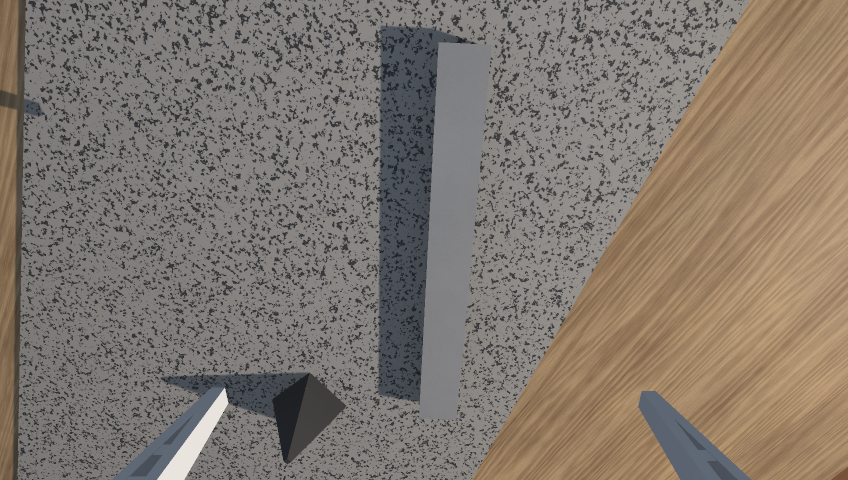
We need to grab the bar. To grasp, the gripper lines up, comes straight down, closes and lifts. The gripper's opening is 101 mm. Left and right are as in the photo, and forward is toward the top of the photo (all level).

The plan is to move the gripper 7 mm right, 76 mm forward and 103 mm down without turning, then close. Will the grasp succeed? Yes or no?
Yes
